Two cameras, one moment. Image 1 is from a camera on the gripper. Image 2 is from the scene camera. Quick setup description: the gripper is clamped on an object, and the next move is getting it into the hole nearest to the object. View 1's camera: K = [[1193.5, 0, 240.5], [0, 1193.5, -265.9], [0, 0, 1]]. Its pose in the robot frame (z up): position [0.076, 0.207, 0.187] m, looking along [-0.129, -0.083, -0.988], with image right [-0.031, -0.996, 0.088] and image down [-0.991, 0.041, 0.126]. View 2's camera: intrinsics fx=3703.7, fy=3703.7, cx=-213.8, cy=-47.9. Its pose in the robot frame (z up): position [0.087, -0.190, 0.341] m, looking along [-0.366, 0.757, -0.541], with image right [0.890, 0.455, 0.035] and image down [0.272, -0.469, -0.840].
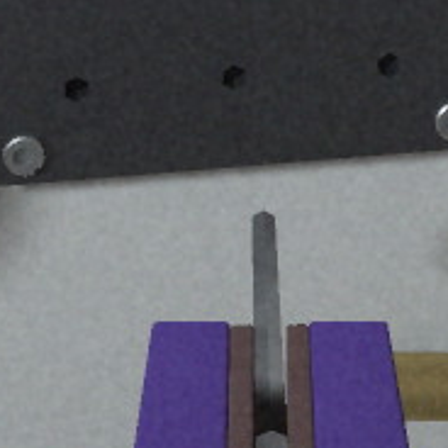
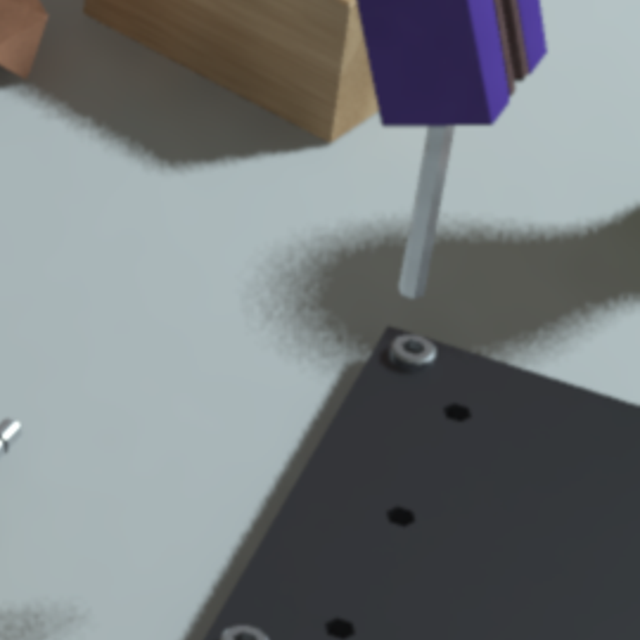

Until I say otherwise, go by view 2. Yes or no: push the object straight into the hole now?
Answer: No. Swing the object's back end 5° nearer to the camera, pivoting on its tip. Move the object 3.4 mm to the right. Then push it straight in.
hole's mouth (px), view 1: (234, 77)
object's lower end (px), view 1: (263, 222)
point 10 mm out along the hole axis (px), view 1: (240, 104)
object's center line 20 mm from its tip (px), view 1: (266, 317)
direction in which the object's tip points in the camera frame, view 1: [0.00, -0.13, 0.99]
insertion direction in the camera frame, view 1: [-0.09, -0.13, 0.99]
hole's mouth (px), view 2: (400, 516)
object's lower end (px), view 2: (411, 292)
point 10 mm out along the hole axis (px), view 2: (410, 460)
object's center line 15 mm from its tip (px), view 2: (428, 195)
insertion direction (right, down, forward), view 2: [-0.03, 0.84, 0.54]
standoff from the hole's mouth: 37.7 mm
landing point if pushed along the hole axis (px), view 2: (376, 510)
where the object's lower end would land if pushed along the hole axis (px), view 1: (238, 97)

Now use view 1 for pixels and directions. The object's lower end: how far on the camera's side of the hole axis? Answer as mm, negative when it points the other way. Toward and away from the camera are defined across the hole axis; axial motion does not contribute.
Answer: -3.4
